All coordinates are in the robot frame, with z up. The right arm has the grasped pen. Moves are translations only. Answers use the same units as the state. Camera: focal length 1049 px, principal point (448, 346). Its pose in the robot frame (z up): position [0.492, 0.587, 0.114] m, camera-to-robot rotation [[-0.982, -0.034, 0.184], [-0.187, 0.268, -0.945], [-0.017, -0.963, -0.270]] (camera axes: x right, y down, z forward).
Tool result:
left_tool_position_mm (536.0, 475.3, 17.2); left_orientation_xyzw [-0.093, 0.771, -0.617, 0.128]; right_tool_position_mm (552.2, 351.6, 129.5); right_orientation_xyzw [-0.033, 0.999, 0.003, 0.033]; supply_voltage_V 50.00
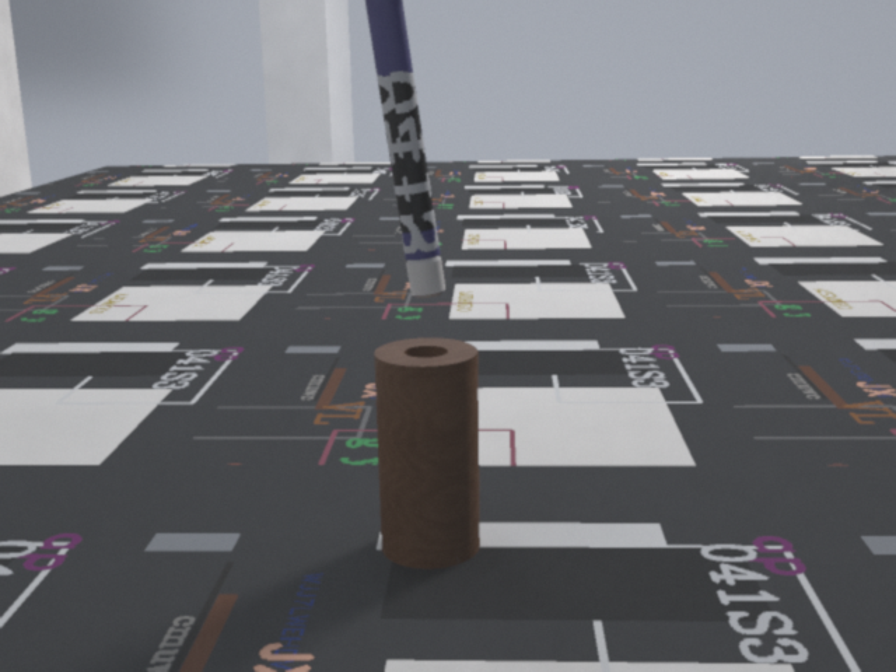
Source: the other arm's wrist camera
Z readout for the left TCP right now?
17.2 mm
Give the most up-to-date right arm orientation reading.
[-0.033, 0.999, 0.003, 0.033]
